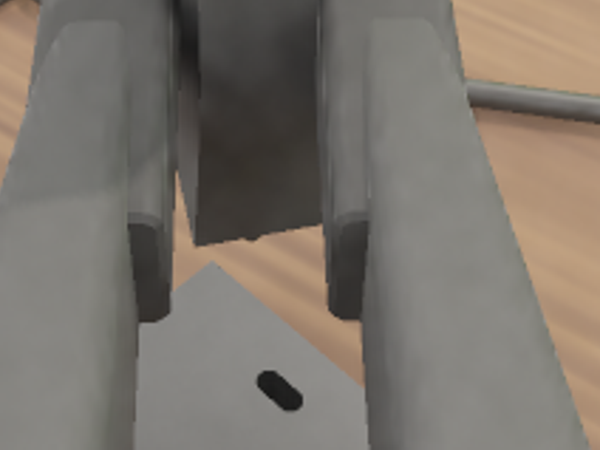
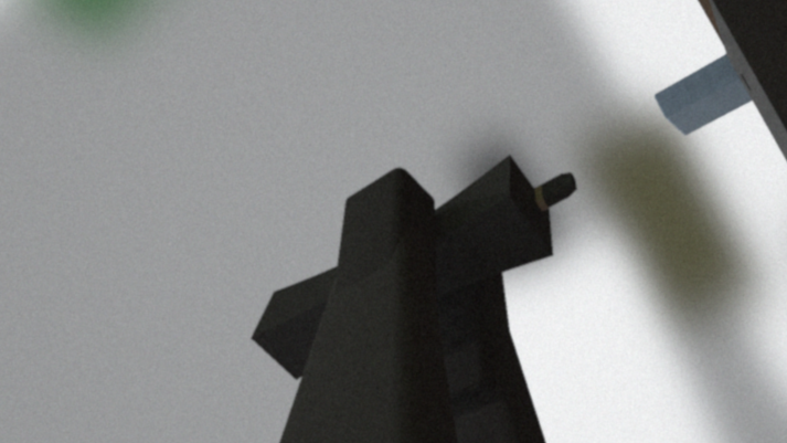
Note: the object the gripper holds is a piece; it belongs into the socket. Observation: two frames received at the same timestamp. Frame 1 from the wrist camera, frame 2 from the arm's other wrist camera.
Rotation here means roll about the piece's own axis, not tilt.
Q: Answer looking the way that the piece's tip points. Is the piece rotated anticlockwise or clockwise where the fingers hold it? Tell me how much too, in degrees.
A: Anticlockwise, 12°
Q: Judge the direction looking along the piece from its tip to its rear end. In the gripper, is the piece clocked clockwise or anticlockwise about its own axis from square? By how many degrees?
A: Clockwise, 12°
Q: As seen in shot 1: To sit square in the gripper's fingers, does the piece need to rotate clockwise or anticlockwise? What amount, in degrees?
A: Clockwise, 12°
